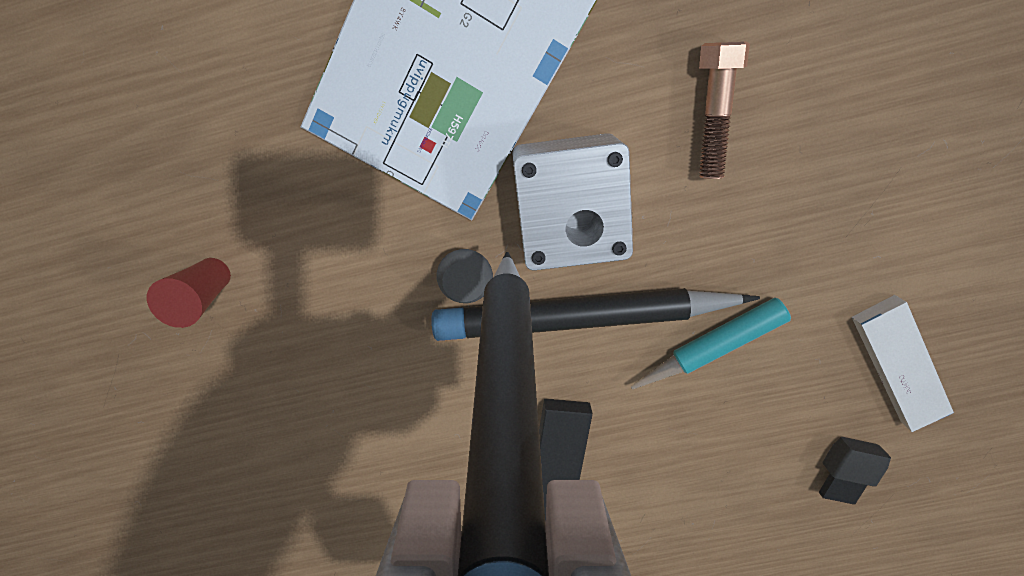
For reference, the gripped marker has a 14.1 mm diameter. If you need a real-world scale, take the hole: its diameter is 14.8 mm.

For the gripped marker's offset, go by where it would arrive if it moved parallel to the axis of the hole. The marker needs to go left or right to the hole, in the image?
Right

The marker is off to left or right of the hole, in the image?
Left

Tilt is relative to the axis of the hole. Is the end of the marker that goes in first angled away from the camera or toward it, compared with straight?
toward

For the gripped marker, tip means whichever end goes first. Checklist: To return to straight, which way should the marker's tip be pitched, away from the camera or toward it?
The tip should be pitched 3° away from the camera.
